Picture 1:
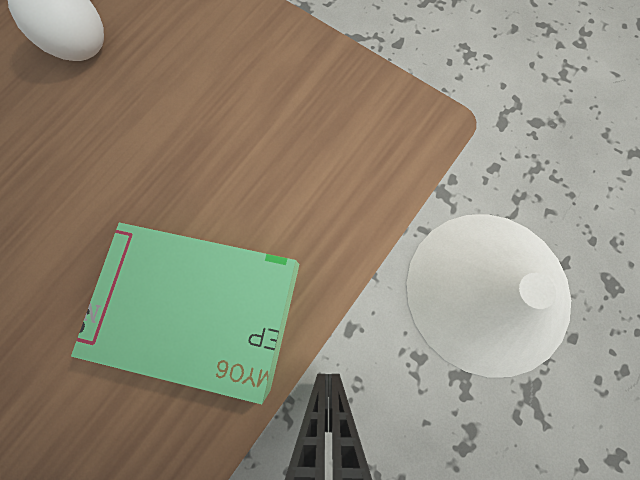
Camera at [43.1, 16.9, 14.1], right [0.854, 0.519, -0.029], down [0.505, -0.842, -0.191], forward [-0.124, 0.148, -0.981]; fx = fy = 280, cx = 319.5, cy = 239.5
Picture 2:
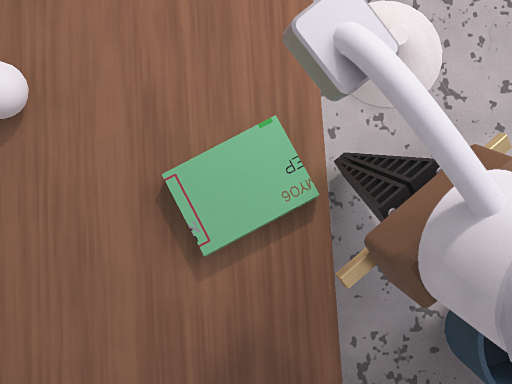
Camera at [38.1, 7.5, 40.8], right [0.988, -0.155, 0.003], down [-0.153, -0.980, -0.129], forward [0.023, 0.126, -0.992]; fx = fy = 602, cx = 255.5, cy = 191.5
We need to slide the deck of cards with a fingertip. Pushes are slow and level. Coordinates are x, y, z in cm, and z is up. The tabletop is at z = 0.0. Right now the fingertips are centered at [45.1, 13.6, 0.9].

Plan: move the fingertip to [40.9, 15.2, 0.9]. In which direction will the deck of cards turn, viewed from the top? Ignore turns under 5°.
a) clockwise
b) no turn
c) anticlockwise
c

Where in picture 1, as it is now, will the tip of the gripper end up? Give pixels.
[268, 300]

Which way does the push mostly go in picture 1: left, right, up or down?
up
